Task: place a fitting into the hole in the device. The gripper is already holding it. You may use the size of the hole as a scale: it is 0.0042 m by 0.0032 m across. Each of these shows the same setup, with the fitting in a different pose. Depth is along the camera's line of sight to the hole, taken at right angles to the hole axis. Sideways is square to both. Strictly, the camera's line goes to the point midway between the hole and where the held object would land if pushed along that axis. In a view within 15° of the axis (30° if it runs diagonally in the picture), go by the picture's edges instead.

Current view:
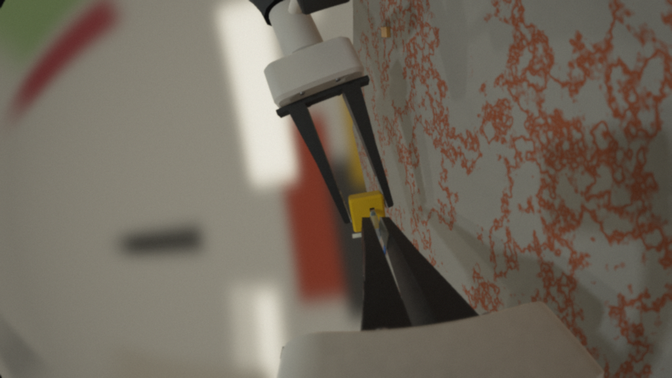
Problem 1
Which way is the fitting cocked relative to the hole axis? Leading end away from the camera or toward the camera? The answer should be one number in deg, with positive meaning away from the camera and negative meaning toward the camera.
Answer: -1

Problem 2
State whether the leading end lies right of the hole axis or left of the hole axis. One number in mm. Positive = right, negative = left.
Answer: 0.0
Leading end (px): [372, 210]
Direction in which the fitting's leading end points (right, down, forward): [0.07, -0.32, 0.95]

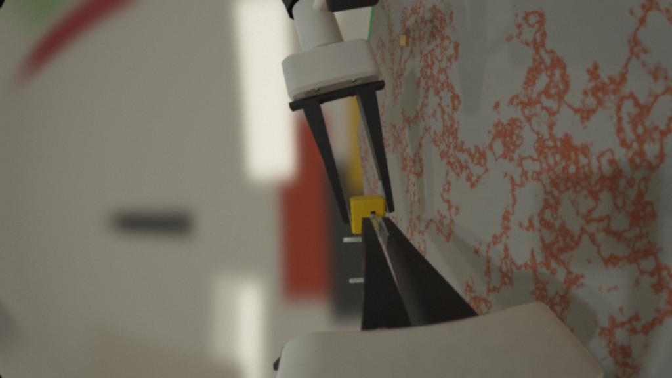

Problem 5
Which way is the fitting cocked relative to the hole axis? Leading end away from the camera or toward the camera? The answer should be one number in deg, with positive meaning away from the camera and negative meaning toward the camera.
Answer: 5

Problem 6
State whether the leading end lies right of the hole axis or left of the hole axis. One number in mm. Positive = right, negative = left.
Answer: -1.3
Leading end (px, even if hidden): [372, 214]
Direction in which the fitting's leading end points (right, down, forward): [0.06, -0.19, 0.98]

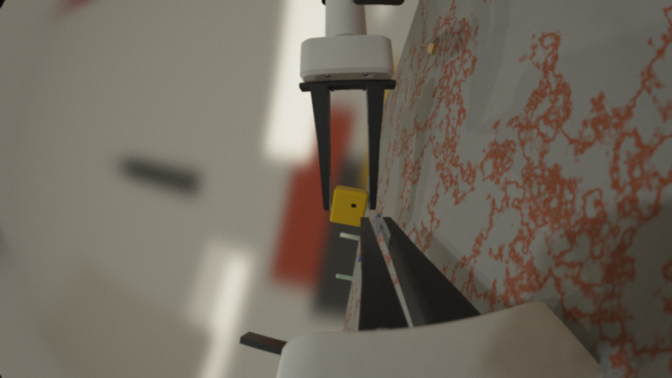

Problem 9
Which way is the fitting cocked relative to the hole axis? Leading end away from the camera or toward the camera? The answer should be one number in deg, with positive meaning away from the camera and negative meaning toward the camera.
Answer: 1

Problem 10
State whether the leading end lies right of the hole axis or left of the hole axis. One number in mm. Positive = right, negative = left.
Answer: 23.1
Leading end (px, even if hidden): [379, 212]
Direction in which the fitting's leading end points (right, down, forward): [0.23, -0.25, 0.94]

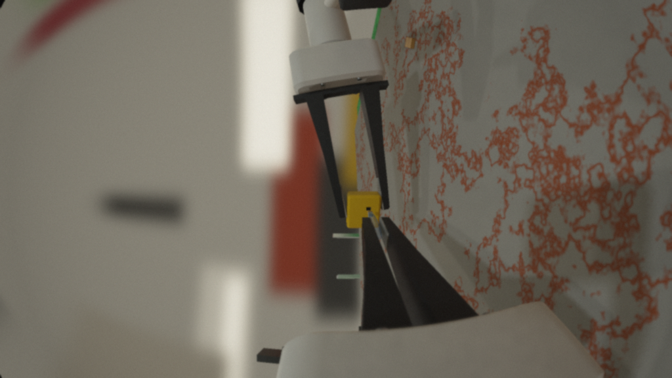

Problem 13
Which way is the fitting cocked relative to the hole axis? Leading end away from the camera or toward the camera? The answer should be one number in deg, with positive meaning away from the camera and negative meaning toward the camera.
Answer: 0

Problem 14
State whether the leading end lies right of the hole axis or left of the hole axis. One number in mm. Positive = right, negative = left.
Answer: 0.0
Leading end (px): [369, 212]
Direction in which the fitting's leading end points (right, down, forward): [-0.01, -0.27, 0.96]

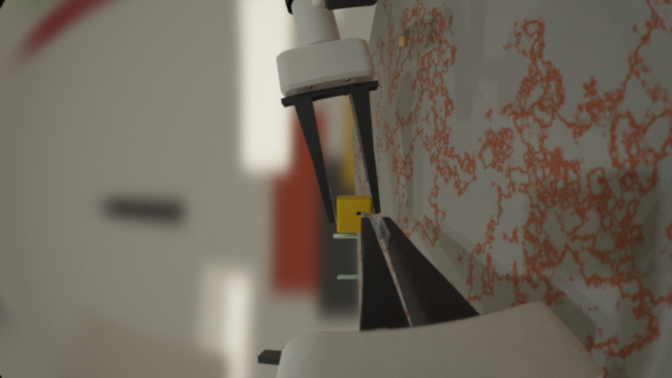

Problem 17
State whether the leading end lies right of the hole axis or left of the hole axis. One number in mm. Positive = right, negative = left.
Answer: 4.3
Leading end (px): [363, 212]
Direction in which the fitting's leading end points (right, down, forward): [-0.16, -0.25, 0.95]
